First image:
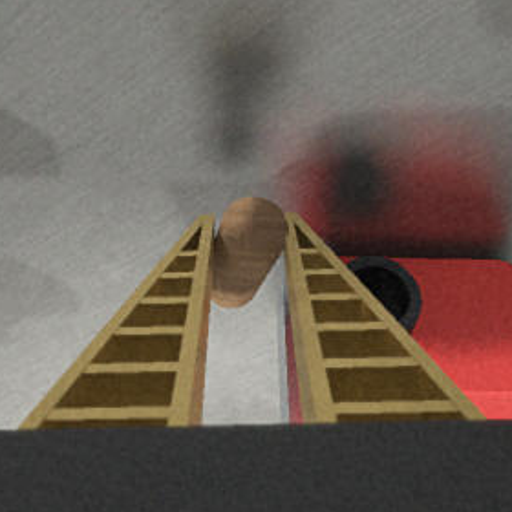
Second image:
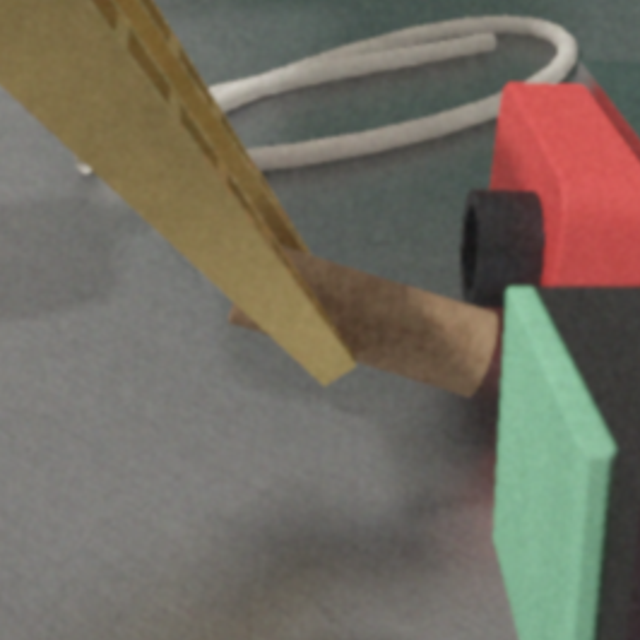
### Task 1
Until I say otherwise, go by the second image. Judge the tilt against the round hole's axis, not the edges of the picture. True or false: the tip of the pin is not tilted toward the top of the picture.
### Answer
True

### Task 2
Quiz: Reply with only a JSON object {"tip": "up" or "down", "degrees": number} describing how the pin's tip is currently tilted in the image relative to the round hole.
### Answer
{"tip": "down", "degrees": 16}

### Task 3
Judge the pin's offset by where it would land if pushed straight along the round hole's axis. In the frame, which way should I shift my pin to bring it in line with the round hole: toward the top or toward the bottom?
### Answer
top

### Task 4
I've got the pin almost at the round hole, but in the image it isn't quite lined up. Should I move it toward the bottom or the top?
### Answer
top

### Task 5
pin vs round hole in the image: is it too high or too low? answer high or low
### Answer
low

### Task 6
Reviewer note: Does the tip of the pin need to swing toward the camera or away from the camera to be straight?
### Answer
The tip needs to swing 3° toward the camera.

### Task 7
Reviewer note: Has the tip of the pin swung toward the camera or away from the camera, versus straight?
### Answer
The tip has swung 3° away from the camera.

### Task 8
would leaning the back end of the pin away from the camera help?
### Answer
yes

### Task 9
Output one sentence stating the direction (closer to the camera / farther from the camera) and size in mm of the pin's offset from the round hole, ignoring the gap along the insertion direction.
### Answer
The pin is 28.1 mm closer to the camera.
